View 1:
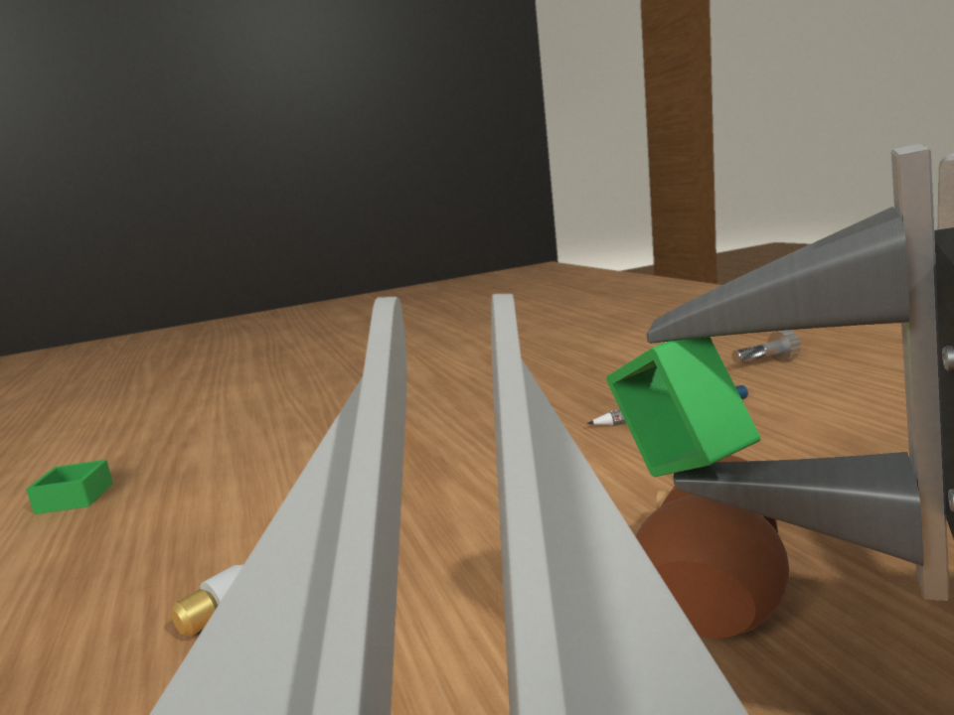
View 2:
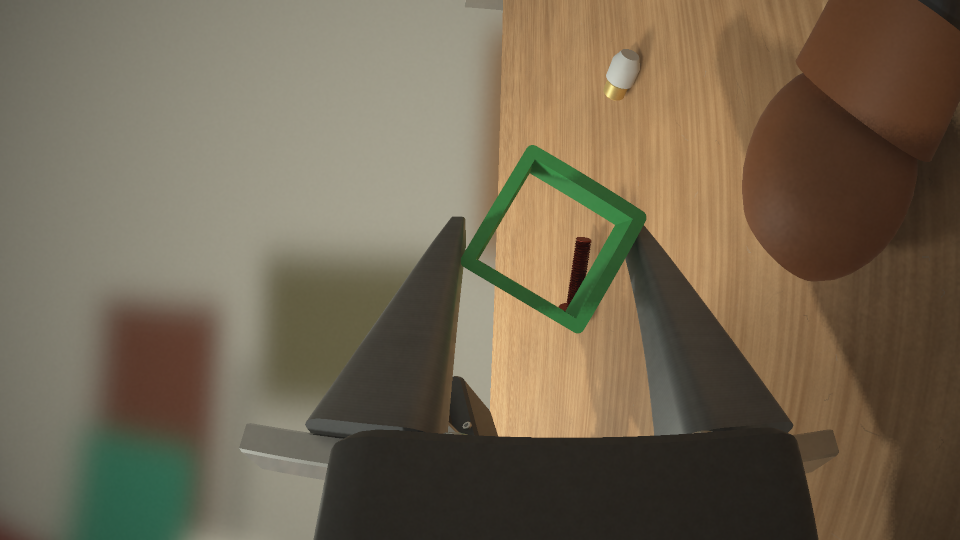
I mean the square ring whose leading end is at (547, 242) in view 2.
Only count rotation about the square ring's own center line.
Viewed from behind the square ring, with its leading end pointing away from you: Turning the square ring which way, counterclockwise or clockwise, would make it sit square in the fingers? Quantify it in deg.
Counterclockwise, 29°

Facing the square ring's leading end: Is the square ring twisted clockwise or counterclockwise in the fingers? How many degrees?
Counterclockwise, 29°

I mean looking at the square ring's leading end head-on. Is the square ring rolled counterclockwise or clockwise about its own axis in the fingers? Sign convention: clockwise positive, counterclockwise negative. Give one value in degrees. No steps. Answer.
-29

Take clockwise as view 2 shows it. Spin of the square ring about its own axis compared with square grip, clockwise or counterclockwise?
Clockwise
